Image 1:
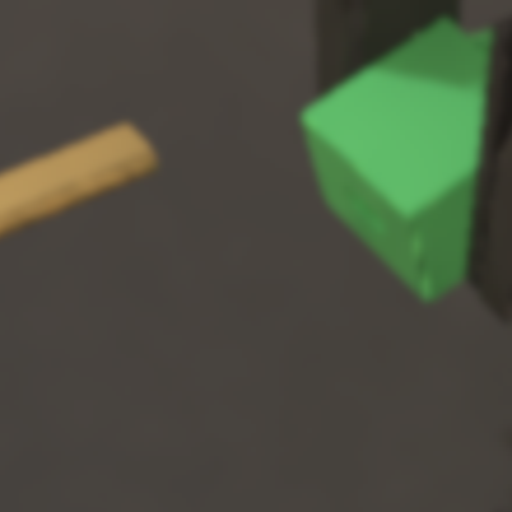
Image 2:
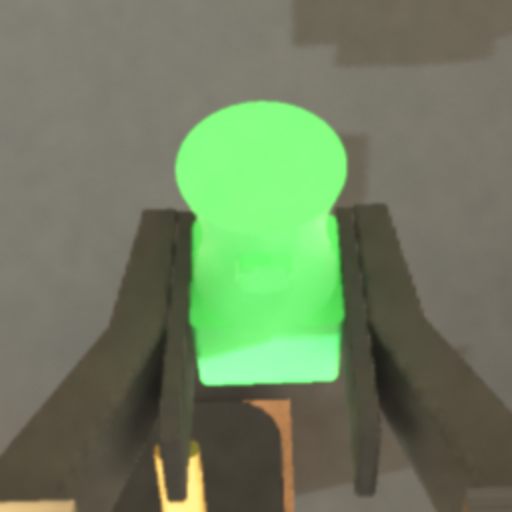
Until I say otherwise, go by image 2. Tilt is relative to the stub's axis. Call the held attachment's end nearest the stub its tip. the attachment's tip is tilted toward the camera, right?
no

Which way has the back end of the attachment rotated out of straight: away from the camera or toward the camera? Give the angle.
Toward the camera, 14°

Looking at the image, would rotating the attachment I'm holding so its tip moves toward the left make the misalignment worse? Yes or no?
No

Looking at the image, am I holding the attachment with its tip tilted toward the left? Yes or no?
No

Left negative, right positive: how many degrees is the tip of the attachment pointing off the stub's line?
2°

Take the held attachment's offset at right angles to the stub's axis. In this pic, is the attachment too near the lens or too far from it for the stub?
Too far

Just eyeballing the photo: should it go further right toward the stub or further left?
It should go further left.
